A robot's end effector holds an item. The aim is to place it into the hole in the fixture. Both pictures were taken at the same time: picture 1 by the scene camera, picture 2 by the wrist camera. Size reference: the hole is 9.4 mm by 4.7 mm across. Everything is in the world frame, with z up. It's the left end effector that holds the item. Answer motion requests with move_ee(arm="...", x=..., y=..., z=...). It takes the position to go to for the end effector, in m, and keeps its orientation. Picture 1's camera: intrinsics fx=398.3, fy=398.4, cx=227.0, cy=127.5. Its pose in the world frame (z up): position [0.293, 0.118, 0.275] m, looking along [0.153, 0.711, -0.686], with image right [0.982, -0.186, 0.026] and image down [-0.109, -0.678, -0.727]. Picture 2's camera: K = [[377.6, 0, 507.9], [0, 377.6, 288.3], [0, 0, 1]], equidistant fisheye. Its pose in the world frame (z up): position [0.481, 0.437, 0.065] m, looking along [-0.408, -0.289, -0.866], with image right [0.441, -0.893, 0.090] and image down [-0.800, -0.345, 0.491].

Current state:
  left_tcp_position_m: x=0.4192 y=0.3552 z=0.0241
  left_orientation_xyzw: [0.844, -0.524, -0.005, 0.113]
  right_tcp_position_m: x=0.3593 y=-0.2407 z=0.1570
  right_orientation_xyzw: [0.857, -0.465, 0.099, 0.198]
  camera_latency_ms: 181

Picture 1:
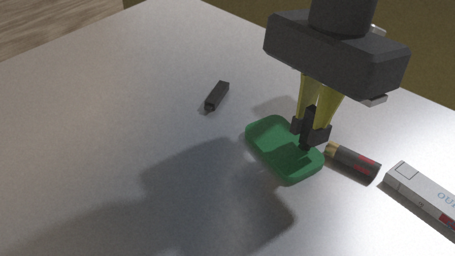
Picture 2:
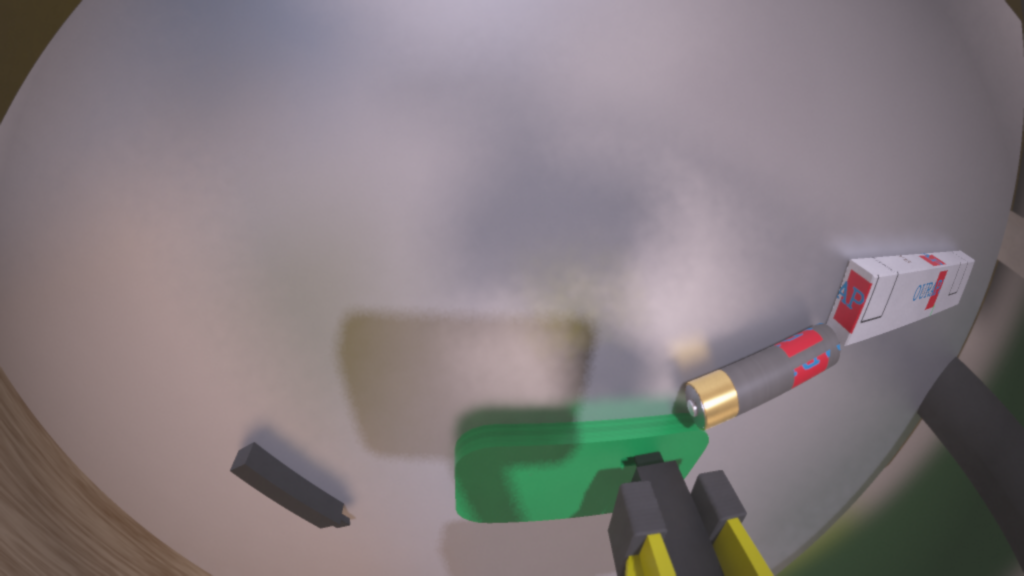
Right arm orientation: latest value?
[0.857, -0.465, 0.099, 0.198]

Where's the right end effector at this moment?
x=0.3593 y=-0.2407 z=0.1570

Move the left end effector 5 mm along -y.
move_ee(arm="left", x=0.4192, y=0.3502, z=0.0241)
